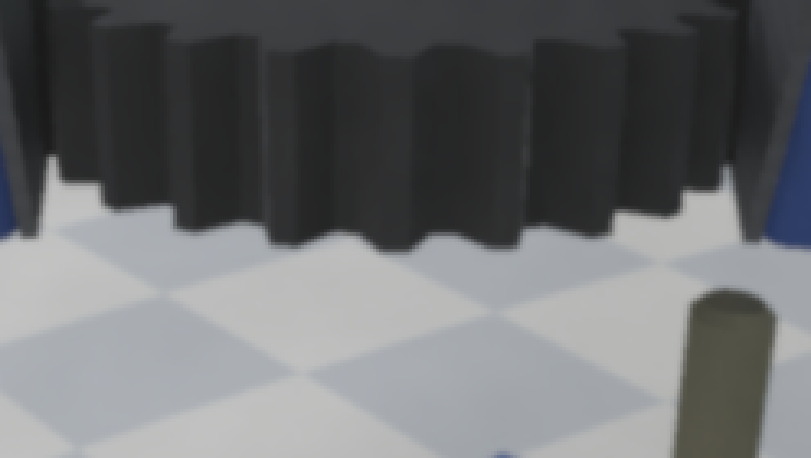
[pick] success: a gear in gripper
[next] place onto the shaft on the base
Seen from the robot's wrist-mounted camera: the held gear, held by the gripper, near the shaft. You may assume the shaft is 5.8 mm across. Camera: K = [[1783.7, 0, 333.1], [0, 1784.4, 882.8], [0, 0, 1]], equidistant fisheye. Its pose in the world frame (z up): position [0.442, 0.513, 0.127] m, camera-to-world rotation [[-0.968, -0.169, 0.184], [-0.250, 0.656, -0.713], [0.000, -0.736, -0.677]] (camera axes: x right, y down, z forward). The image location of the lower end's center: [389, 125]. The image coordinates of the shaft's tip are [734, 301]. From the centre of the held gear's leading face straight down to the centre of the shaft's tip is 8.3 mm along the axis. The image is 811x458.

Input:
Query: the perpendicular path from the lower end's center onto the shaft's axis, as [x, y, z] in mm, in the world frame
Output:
[-23.6, 3.1, 0.0]
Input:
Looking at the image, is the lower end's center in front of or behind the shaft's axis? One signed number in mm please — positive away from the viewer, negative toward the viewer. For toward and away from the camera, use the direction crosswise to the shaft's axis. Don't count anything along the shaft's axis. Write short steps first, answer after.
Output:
Lower end at [389, 125], shaft at [734, 301]
Gap along the axis ≈ 8.3 mm
Pushed straight on, it lands at [387, 239]
Its miss has a component of 34.1 px away from the viewer
Scale that way ≈ 5.75 px/mm
Offset = 34.1 / 5.75 = 5.9 mm
Answer: 5.9
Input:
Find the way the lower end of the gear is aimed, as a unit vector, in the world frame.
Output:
[0.00, 0.00, -1.00]
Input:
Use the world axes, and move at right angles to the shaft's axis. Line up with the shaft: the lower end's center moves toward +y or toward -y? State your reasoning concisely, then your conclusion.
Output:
Move to the right ≈ 23.0 mm, along [-0.99, -0.12, 0.00]
Move away from the viewer ≈ -5.9 mm, along [0.12, -0.99, 0.00]
y: 23.0 × -0.12 + -5.9 × -0.99 = 3.1 mm
Answer: +y
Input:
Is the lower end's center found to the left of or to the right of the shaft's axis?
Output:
Left
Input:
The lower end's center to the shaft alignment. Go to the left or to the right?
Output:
Right
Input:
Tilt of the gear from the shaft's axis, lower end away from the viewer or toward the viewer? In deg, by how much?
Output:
0°
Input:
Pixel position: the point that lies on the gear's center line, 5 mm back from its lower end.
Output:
[390, 53]
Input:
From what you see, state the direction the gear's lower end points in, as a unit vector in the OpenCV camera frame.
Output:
[0.00, 0.74, 0.68]
